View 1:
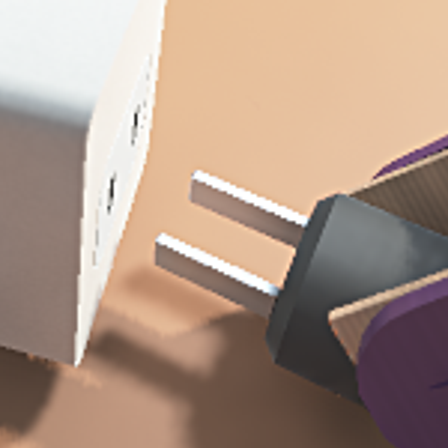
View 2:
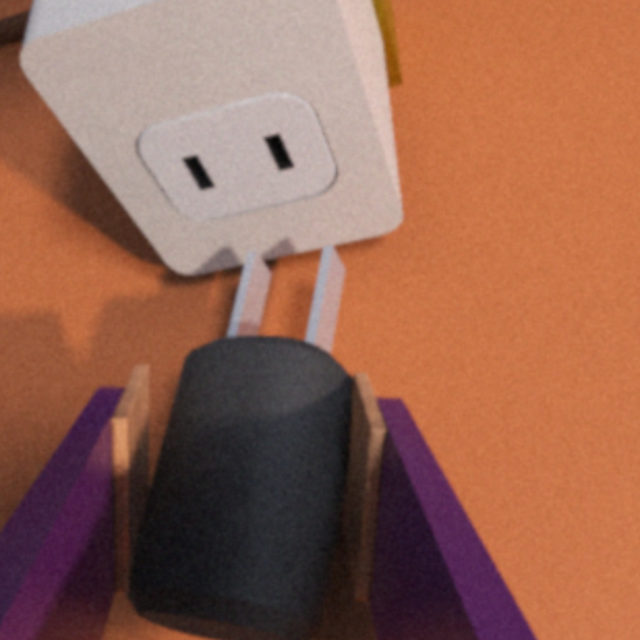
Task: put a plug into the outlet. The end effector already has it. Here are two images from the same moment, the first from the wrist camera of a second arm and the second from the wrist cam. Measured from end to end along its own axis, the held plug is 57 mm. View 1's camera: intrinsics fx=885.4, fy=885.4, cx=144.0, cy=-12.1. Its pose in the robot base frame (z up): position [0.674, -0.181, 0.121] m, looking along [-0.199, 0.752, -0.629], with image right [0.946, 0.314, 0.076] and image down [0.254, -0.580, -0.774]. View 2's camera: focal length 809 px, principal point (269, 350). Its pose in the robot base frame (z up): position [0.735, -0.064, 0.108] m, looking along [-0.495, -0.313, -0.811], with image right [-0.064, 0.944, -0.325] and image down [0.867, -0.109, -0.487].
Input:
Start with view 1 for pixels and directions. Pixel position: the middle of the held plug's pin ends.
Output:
(173, 215)
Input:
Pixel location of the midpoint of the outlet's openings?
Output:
(123, 157)
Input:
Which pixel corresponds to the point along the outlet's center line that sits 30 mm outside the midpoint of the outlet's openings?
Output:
(340, 211)
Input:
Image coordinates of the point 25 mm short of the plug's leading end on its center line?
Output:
(331, 287)
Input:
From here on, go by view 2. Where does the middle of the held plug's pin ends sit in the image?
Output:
(296, 258)
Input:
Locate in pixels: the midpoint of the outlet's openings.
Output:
(238, 163)
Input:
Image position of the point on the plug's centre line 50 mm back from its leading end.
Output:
(229, 578)
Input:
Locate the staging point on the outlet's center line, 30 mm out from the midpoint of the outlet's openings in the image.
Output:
(235, 335)
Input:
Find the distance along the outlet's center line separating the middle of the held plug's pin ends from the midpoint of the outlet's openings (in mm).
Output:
8 mm
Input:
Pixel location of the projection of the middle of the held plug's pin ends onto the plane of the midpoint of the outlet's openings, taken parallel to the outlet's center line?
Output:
(295, 220)
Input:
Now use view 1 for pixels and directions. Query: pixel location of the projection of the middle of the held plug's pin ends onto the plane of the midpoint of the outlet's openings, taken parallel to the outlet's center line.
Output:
(124, 203)
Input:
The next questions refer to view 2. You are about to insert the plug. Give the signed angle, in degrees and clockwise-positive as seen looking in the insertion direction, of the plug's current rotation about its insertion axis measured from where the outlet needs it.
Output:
-3°
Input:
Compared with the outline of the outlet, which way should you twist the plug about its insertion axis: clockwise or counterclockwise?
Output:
Twist it clockwise.
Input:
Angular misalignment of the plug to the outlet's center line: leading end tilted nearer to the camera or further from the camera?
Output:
nearer
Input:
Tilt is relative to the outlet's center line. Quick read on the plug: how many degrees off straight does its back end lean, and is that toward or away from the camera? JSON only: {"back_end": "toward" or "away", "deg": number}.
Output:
{"back_end": "away", "deg": 4}
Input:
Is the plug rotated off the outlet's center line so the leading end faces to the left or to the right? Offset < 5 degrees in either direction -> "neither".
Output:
right
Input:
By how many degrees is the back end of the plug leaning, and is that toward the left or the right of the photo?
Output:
11°, toward the left.
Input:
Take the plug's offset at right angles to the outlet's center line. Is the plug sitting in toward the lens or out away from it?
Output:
out
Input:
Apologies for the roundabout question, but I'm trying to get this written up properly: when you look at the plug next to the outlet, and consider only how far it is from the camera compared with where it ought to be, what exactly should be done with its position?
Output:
Move it closer to the camera
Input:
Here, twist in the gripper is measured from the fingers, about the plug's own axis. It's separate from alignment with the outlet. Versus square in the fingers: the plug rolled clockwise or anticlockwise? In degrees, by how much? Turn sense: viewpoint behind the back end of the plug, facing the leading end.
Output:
anticlockwise, 24 degrees
